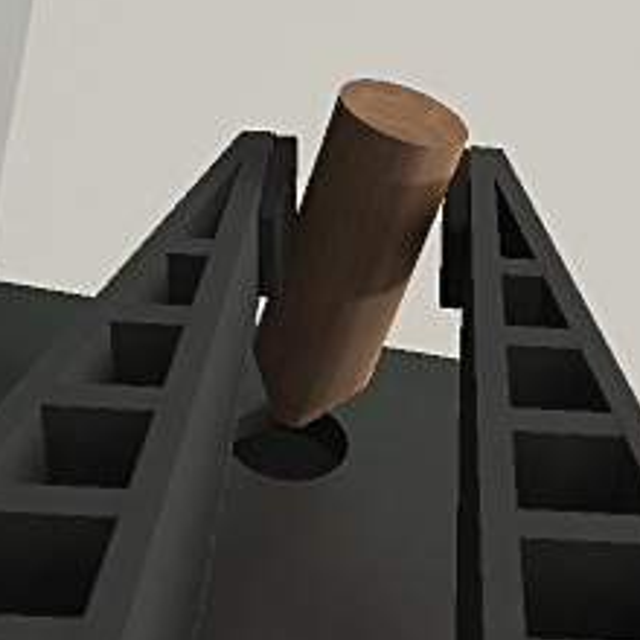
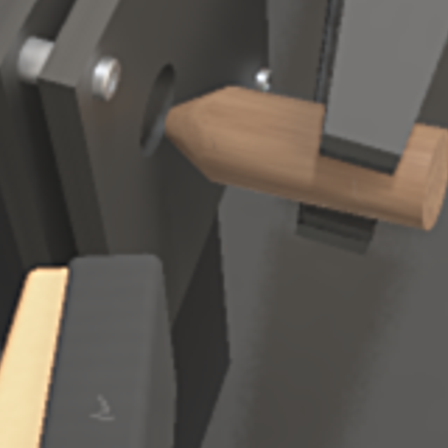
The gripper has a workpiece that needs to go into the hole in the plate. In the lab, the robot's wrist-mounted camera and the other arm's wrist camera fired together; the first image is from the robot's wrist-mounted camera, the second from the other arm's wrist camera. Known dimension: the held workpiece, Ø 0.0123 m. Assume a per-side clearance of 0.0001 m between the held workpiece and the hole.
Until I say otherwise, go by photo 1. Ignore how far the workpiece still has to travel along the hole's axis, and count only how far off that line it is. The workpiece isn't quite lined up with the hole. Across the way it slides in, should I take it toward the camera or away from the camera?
toward
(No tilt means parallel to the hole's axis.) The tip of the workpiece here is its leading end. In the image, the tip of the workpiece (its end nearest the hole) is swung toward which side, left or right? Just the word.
left
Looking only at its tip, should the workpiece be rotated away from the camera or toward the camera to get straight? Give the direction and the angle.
Away from the camera, 3°
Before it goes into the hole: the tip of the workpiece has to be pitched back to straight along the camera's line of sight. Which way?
Away from the lens
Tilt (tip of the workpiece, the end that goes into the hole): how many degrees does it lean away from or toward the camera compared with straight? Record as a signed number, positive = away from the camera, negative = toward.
-3°
